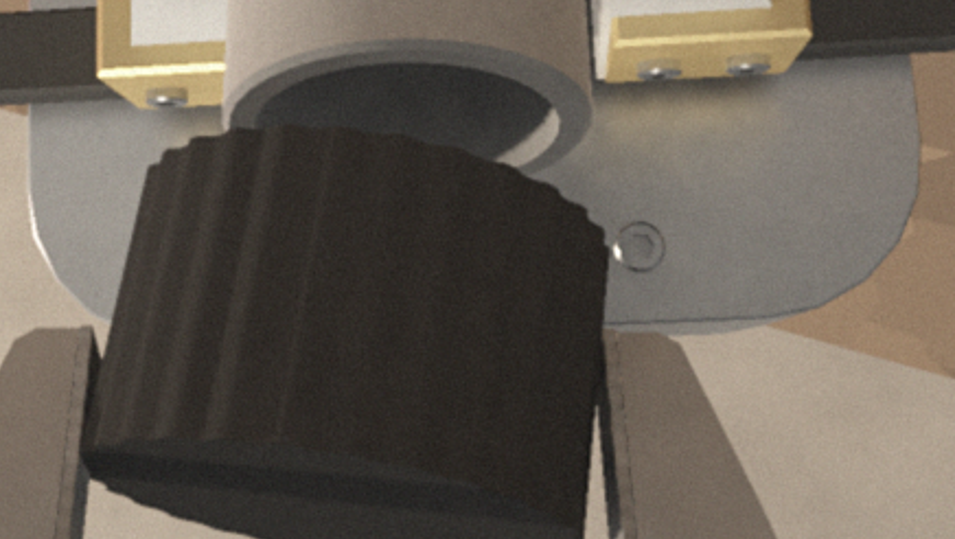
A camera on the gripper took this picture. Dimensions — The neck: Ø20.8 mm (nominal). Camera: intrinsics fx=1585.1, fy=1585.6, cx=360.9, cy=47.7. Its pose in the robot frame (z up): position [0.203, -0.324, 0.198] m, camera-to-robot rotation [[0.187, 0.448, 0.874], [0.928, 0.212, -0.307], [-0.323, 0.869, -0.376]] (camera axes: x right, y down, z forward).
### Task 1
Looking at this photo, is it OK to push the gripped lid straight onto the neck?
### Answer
No. Swing the gripped lid's tail end 9° to the right, pivoting on its leading end. Shift the gripped lid 1.8 mm to the right. Then slide it straight on.

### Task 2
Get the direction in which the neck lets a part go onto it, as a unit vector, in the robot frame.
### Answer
[0.00, -0.32, -0.95]

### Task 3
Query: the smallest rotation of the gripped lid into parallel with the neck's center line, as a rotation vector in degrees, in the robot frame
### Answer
[-8, 2, -1]

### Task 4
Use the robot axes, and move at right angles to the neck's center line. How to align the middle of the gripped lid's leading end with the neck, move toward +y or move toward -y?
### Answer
+y

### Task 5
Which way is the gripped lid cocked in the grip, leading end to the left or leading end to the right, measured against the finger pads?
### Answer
right

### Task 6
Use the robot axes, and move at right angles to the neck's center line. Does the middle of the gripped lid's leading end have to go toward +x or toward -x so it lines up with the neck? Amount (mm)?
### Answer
+x, 0.5 mm

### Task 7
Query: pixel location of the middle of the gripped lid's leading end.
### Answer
(374, 227)

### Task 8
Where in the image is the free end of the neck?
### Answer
(406, 130)

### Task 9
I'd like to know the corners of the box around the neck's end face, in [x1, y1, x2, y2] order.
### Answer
[230, 49, 584, 196]

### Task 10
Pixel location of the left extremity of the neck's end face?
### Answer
(229, 130)

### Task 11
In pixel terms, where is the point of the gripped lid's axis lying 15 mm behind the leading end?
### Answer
(329, 505)

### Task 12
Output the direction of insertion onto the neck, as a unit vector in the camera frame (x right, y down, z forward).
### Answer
[0.00, -0.89, 0.46]

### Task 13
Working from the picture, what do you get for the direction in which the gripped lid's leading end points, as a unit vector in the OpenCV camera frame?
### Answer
[0.15, -0.88, 0.45]

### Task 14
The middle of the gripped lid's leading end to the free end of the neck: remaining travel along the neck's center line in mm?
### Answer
5.8 mm

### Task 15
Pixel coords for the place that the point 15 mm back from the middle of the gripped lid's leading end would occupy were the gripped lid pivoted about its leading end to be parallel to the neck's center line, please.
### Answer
(374, 509)

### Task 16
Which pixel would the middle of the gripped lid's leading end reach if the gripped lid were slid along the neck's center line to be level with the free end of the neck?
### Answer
(374, 128)
